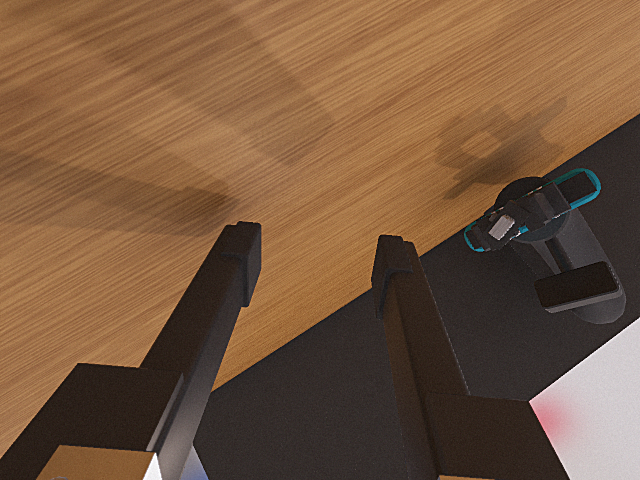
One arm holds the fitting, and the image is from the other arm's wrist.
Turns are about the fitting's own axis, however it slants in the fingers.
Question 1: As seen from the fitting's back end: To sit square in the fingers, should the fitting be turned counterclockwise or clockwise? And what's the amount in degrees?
24° counterclockwise

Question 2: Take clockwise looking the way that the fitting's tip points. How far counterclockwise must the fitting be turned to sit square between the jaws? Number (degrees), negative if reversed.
+24
